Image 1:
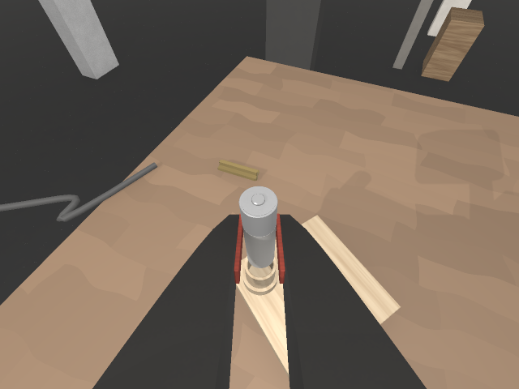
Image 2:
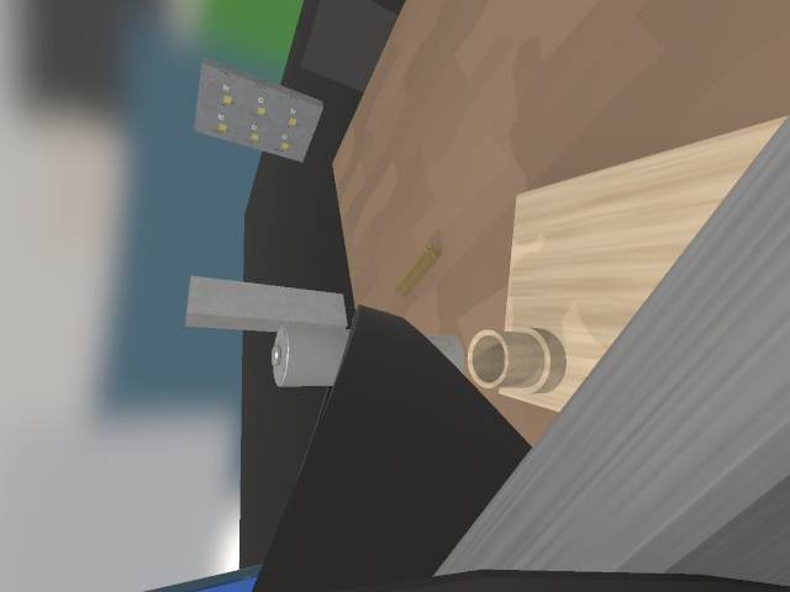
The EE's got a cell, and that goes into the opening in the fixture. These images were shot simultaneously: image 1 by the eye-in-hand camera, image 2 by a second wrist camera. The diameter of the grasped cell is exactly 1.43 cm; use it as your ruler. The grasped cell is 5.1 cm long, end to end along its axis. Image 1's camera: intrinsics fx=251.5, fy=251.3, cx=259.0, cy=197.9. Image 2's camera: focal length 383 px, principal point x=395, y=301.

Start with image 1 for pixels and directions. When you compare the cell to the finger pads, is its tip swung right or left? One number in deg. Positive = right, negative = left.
1

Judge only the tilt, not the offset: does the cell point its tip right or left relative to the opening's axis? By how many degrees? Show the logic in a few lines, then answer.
Tip at x=260, y=255
50 mm back along its center line: x=258, y=200
If it were straight, that would be at x=261, y=201
The difference has a component of 3.1 px left
At about 2.73 px/mm, that's 3.1 / 2.73 = 1.1 mm
Its back end leans asin(1.1 / 50) = 1° that way, so its tip points right
Answer: right, 1°

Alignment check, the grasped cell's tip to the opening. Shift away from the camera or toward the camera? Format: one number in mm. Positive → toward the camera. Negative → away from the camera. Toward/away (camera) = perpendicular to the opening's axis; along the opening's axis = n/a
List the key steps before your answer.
Image 1: tip at x=260, y=255, opening at x=260, y=264
Image 2: tip at x=450, y=359, opening at x=486, y=358
Let g be the gap along the axis, d the offset away from image 1's camera, and s the offset to the right in image 1
s ≈ 0.2 mm
In image 1 it looks 4.5 mm out along the axis: 0.36 g + 0.93 d = 4.5
In image 2 it looks 10.6 mm out along the axis: 0.72 g + 0.53 d - 0.44 s = 10.6
Solving: g = 15.8 mm, d = -1.3 mm
Answer: -1.3

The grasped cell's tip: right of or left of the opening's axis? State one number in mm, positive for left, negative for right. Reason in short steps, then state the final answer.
Tip at x=260, y=255, opening at x=260, y=264
Gap along the axis ≈ 15.6 mm
Pushed straight in, it lands at x=260, y=265
Its miss has a component of 0.3 px right
Scale that way ≈ 1.73 px/mm
Offset = 0.3 / 1.73 = 0.2 mm
Answer: -0.2

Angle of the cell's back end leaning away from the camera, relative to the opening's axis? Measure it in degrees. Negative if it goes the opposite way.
0

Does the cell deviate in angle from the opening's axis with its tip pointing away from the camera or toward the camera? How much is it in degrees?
0°
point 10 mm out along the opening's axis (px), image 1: x=260, y=257
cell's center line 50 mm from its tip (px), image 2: x=279, y=355
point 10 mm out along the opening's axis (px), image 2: x=462, y=357
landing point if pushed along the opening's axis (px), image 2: x=488, y=360
